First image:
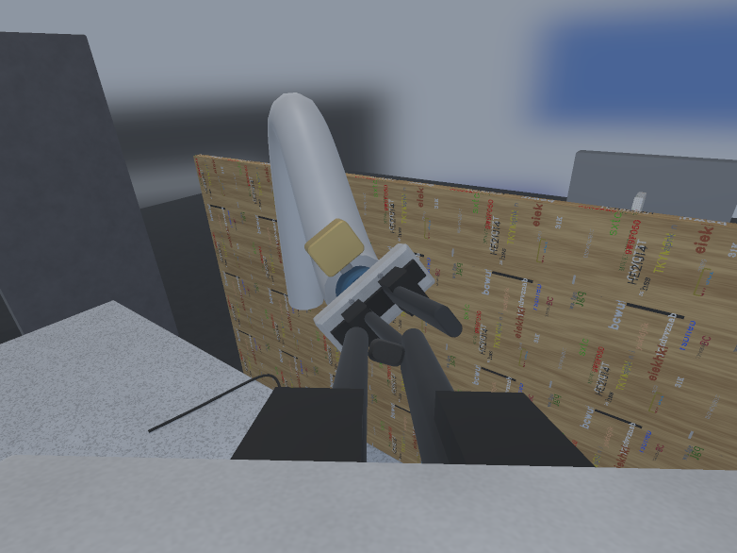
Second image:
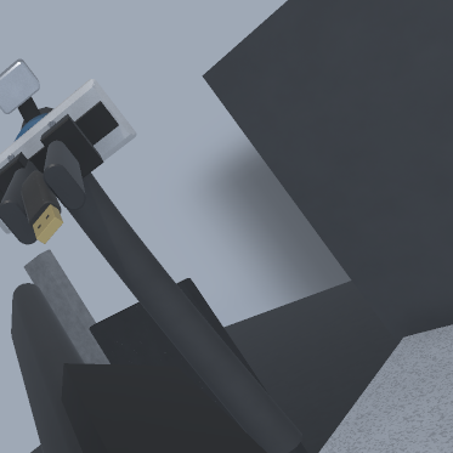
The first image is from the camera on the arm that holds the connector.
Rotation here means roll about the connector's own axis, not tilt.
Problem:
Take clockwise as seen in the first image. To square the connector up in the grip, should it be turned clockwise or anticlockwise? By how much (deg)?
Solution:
14 deg anticlockwise
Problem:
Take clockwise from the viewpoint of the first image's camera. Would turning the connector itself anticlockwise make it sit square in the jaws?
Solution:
yes
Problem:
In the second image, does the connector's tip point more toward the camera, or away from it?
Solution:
toward
